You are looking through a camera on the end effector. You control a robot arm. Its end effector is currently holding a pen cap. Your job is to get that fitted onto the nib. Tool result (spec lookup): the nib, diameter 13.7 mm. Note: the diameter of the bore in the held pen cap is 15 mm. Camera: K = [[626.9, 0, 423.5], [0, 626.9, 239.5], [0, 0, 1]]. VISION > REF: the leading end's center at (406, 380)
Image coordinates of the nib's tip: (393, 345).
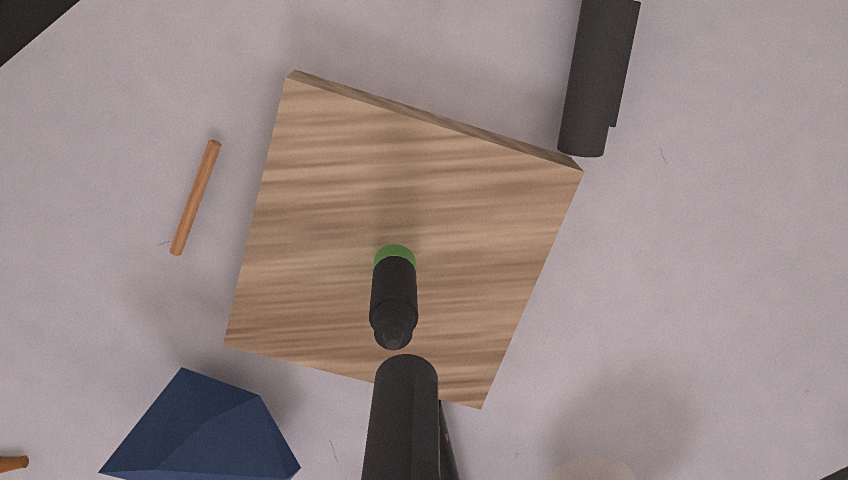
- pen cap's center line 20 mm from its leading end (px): (403, 426)
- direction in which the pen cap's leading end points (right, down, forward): [0.01, -0.39, 0.92]
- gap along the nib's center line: 17.1 mm
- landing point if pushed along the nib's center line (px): (406, 347)

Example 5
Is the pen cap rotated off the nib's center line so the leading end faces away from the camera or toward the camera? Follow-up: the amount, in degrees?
0 deg

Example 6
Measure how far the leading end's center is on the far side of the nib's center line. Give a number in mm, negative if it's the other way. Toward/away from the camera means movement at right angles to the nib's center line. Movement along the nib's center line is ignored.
0.9

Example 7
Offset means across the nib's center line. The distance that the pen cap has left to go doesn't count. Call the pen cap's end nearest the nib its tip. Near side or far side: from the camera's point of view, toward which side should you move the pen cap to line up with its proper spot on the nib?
Near side

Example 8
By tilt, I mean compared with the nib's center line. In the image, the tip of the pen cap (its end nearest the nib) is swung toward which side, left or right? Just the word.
right
